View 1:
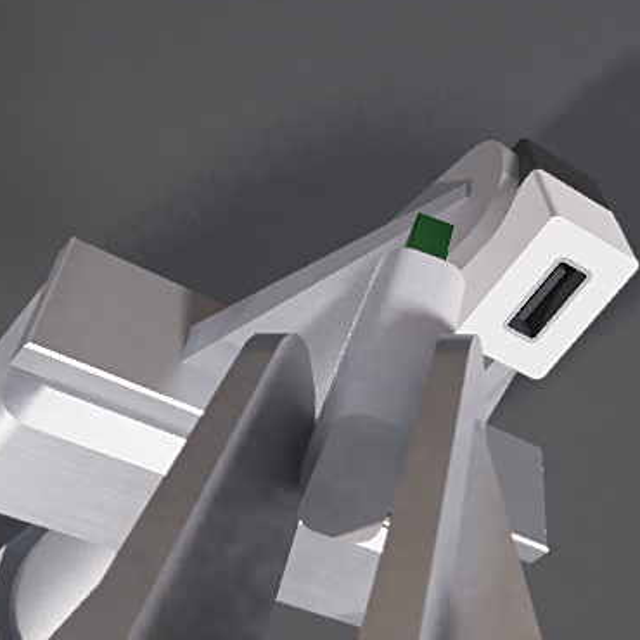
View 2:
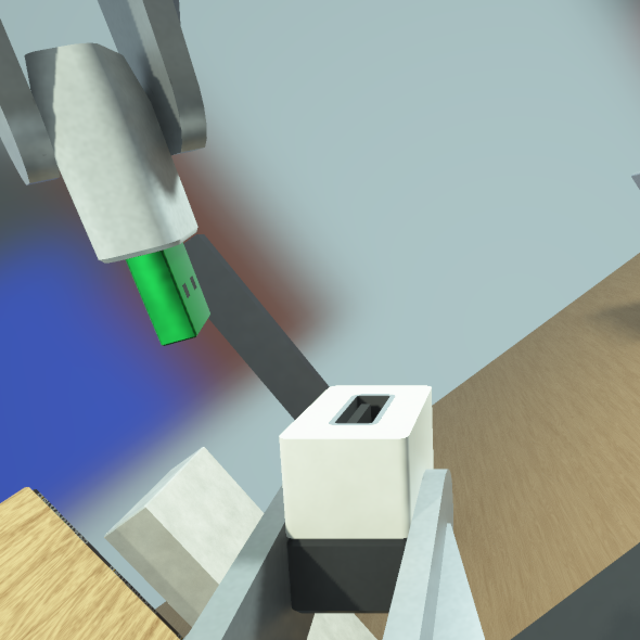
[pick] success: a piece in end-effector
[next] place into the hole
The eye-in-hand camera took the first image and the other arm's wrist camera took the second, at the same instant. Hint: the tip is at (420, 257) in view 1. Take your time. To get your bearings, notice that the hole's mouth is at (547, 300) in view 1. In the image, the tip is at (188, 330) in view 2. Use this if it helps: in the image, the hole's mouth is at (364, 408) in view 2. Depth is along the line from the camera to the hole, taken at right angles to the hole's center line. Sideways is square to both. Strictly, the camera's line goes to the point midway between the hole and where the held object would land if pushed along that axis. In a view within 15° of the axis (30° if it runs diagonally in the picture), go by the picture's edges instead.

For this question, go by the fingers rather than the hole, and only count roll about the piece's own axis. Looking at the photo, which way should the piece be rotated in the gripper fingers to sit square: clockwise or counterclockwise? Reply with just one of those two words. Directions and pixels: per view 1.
counterclockwise

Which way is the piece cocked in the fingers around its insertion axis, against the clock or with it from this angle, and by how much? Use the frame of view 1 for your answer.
With the clock, 23.9°

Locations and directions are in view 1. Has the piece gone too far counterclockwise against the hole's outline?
Yes

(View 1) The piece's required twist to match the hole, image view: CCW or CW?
CW

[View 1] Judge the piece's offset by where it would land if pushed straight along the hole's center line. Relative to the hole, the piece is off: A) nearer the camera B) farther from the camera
A

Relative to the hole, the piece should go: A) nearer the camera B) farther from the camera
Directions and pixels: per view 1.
B

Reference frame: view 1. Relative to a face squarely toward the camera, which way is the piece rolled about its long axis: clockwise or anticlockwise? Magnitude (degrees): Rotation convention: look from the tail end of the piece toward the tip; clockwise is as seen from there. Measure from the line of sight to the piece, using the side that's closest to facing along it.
clockwise, 6.5°

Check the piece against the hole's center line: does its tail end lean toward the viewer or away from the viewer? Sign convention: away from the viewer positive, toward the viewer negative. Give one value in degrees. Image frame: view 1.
-3.9

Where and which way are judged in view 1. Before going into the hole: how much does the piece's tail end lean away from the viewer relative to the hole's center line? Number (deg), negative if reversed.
-3.9
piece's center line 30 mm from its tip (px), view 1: (369, 435)
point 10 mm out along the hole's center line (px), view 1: (563, 345)
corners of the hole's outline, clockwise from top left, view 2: (357, 395), (390, 395), (372, 423), (333, 423)
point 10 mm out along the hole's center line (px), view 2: (361, 337)
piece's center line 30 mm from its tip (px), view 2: (97, 104)
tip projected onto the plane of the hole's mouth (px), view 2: (195, 404)
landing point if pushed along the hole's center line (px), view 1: (411, 211)
